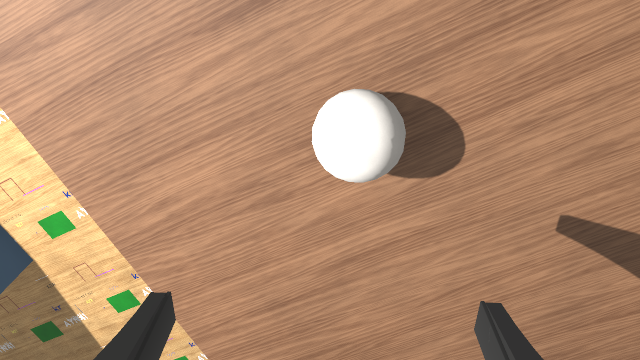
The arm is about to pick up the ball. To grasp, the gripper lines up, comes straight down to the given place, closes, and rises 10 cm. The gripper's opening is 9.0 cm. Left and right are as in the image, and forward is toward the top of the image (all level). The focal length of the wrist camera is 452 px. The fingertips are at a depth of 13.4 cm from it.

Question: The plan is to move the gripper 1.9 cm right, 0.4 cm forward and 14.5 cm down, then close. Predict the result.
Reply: It's held firmly, and lifts cleanly.

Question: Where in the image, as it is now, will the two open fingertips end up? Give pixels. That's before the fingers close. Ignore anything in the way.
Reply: (284, 124) and (440, 128)

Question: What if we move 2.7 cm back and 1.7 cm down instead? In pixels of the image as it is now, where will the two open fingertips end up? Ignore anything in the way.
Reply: (199, 330) and (451, 338)

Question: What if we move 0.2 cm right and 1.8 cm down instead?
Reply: (196, 267) and (467, 275)
